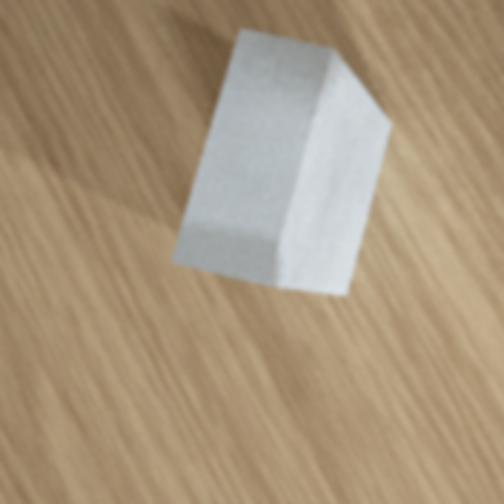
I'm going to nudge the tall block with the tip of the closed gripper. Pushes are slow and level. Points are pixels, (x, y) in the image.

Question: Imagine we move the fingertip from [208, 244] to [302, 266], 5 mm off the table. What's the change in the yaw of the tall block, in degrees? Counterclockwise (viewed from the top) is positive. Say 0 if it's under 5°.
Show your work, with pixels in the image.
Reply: In the image, it goes mostly right.
The center of mass is at [300, 180]. Projected to the push's height, it's at [330, 198].
The push's line passes below the center of mass.
Pushing right, below the center of mass, turns it counterclockwise.
Answer: 28
